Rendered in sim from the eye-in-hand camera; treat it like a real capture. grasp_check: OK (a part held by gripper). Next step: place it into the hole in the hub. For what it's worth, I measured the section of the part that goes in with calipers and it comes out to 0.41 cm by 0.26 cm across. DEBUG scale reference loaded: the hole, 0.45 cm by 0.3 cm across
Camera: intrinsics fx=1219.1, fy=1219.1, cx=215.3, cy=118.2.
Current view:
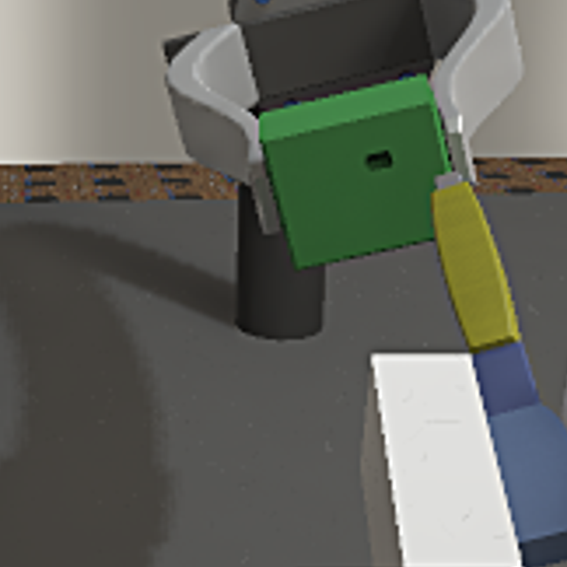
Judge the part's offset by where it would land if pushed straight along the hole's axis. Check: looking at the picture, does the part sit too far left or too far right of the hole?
Too far right
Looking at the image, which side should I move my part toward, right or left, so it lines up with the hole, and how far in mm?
Left, 9.7 mm
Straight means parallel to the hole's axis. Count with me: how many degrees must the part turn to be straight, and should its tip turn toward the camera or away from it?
17.4 degrees, away from the camera.
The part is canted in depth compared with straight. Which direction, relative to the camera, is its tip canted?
Toward the camera
